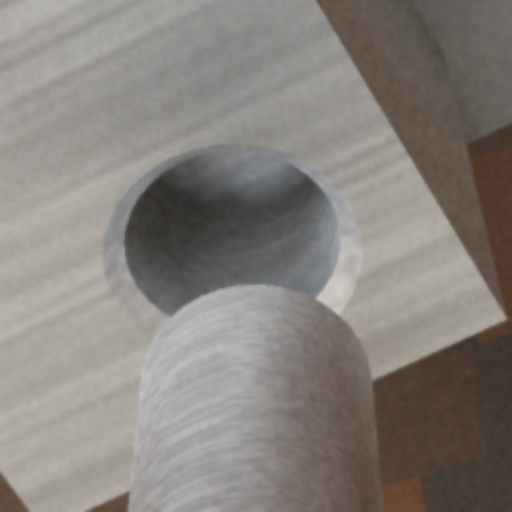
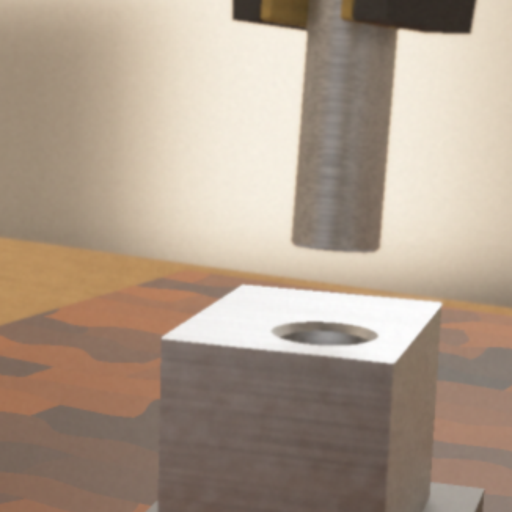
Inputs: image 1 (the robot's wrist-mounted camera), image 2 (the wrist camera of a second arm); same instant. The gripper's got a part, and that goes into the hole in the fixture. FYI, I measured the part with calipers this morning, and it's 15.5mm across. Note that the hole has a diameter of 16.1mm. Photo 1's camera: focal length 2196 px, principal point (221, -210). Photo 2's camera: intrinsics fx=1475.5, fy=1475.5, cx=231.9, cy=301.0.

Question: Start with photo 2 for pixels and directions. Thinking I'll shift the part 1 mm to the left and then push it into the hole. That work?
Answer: Not yet. Tilt the part's tail end 6.0° toward the viewer, pivoting on its leading end. Then make that move, and guide it straight in.
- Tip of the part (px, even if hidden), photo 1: (256, 381)
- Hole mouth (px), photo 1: (233, 255)
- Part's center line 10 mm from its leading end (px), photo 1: (255, 469)
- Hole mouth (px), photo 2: (324, 333)
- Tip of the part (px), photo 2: (335, 248)
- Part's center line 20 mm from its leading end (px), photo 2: (344, 132)
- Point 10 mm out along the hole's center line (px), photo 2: (327, 277)
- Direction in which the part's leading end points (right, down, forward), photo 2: [-0.07, 0.99, 0.11]
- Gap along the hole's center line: 15 mm
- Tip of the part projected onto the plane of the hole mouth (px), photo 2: (331, 333)
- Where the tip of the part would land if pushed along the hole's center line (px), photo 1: (248, 250)
